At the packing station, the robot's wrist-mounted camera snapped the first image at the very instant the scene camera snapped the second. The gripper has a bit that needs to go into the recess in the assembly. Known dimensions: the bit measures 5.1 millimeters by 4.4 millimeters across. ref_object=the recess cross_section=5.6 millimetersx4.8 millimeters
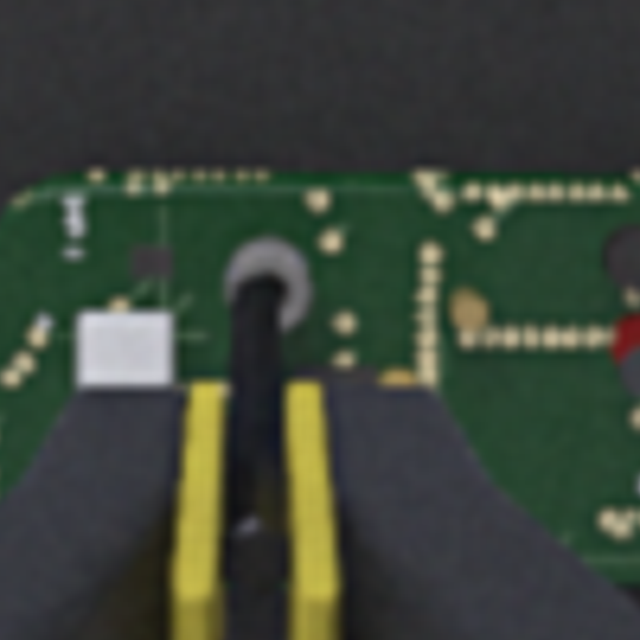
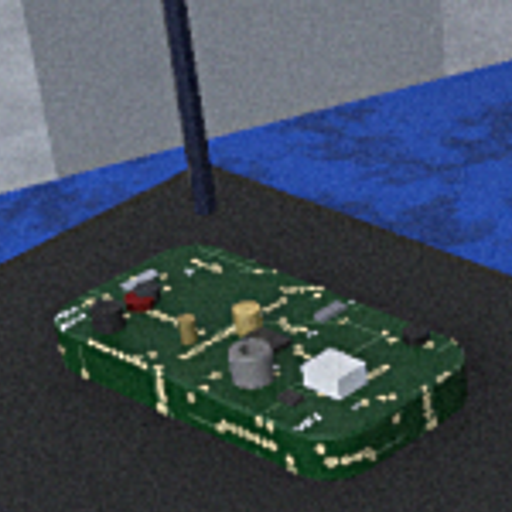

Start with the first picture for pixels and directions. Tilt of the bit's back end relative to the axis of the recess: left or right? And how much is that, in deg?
0.0°
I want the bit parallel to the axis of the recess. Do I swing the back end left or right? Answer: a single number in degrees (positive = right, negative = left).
0.0
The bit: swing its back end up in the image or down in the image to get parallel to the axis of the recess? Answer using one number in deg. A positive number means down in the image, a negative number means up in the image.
0.0
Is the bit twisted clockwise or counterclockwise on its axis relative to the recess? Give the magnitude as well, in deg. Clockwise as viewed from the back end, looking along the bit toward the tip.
Unclear from this view: probably between 6.0° clockwise and 28.0° counterclockwise. I'd look again from closer, or from another side.
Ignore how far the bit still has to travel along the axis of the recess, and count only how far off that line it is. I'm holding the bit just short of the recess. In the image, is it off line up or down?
up
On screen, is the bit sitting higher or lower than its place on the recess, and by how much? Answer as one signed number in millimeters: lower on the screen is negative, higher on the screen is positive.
+7.4 mm
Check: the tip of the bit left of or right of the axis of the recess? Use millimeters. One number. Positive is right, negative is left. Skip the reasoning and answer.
-1.4
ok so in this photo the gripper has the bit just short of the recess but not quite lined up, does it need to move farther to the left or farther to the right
farther to the right
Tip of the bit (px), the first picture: [255, 296]
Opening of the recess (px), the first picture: [268, 293]
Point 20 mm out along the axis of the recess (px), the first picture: [269, 333]
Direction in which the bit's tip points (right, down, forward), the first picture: [0.00, -0.25, 0.97]
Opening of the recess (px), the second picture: [249, 348]
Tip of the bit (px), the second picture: [206, 210]
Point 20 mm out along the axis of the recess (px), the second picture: [237, 265]
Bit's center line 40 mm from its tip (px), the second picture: [176, 20]
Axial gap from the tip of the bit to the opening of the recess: 36.0 mm
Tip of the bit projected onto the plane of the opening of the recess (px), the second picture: [230, 364]
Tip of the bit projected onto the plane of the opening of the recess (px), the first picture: [256, 228]
